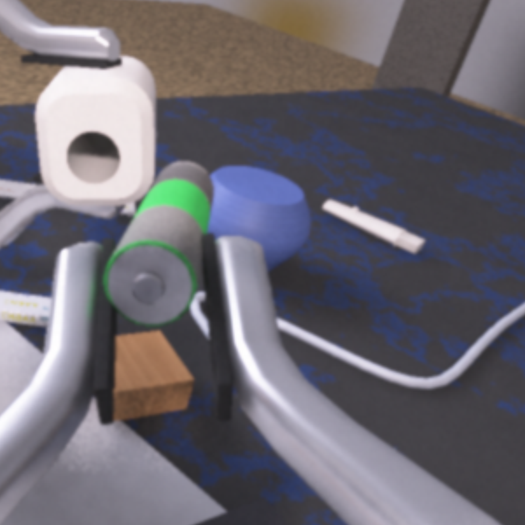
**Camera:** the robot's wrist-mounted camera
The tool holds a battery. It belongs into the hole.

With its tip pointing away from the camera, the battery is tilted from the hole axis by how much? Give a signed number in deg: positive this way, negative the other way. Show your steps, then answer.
If it were straight, the battery would be seen about 20° from end-on
It's seen about 15° from end-on
Its tail end leans 20 - 15 = 5° nearer to the camera, so its tip points further from the camera
Final answer: 5
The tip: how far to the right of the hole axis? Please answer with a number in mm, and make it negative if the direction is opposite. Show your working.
Tip at [184, 190], hole at [93, 158]
Gap along the axis ≈ 18.9 mm
Pushed straight in, it lands at [182, 159]
Its miss has a component of 88.0 px to the right
Scale that way ≈ 4.99 px/mm
Offset = 88.0 / 4.99 = 17.6 mm
Final answer: 17.6
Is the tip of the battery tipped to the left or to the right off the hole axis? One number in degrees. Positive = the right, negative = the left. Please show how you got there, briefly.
Tip at [184, 190]
30 mm back along its center line: [164, 245]
If it were straight, that would be at [189, 267]
The difference has a component of 28.6 px to the left
At about 7.54 px/mm, that's 28.6 / 7.54 = 3.8 mm
Its tail end leans asin(3.8 / 30) = 7° that way, so its tip points to the right
Final answer: 7
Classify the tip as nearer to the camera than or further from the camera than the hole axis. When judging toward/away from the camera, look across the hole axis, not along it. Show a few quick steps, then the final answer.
Tip at [184, 190], hole at [93, 158]
Gap along the axis ≈ 18.9 mm
Pushed straight in, it lands at [182, 159]
Its miss has a component of 11.4 px nearer to the camera
Scale that way ≈ 4.84 px/mm
Offset = 11.4 / 4.84 = 2.4 mm
Final answer: Nearer
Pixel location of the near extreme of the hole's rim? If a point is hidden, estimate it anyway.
[96, 131]
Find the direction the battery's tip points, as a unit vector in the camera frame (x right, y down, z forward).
[0.16, -0.36, 0.92]
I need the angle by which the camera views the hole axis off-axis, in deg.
18°
